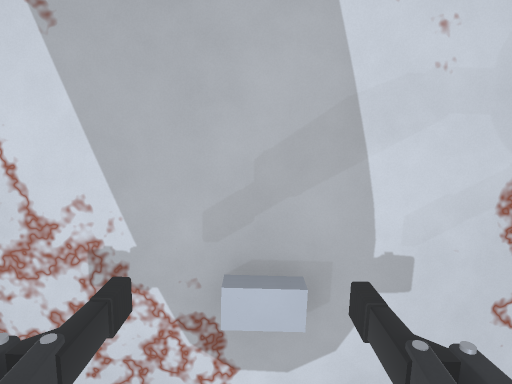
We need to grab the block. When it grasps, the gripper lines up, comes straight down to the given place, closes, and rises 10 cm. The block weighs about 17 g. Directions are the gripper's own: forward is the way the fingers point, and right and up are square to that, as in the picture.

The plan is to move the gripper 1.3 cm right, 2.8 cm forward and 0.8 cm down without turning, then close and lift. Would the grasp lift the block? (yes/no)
yes

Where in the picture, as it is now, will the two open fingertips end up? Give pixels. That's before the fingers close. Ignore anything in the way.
(175, 283) and (356, 287)

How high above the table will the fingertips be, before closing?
0.9 cm
